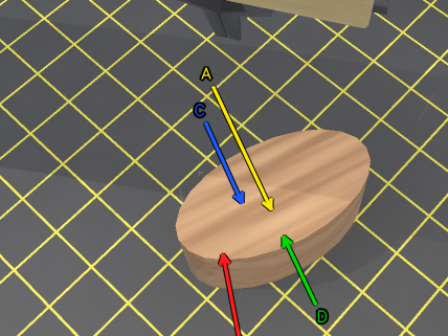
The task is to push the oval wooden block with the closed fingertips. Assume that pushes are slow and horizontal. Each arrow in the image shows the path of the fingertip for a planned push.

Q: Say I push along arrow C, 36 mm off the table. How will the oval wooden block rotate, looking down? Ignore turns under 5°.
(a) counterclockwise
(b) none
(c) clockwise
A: a
